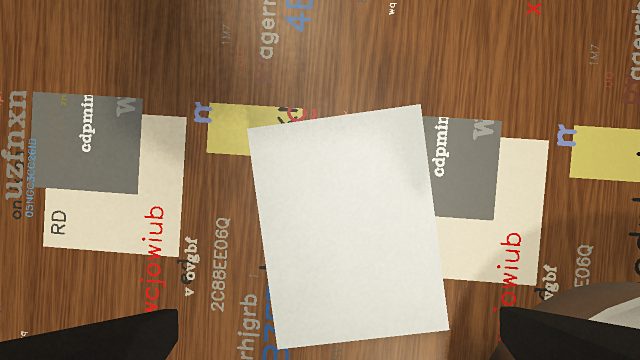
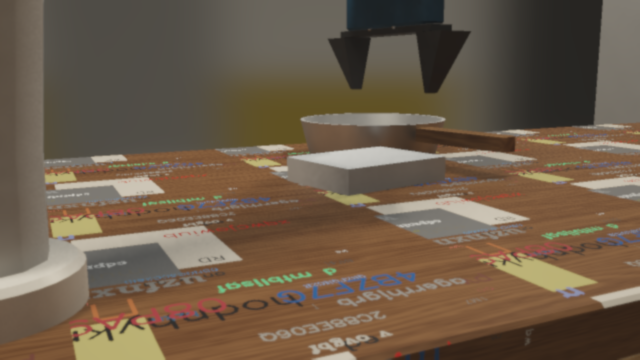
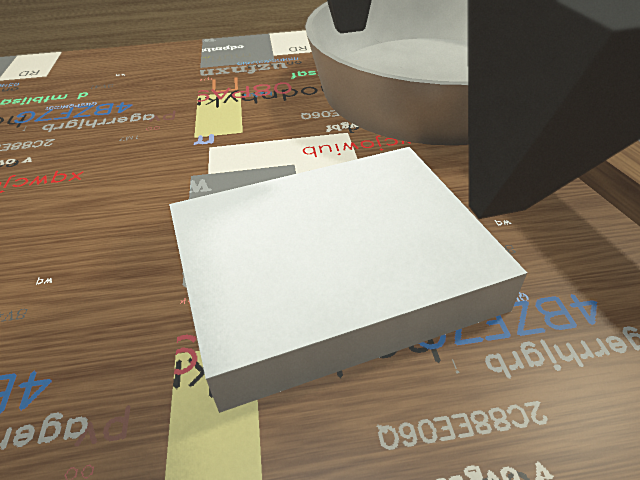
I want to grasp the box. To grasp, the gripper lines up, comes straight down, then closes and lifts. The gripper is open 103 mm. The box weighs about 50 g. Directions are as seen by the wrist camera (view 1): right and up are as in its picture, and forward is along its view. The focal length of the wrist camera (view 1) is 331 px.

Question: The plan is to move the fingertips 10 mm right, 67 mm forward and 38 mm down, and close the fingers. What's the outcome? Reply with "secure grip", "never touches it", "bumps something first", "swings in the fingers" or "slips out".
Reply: slips out

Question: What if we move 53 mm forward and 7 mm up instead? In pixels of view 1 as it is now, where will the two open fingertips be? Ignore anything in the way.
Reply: (224, 262) and (439, 259)

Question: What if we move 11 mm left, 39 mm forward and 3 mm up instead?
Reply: (190, 279) and (424, 277)

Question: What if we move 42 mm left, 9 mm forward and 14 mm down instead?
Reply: (71, 353) and (363, 352)
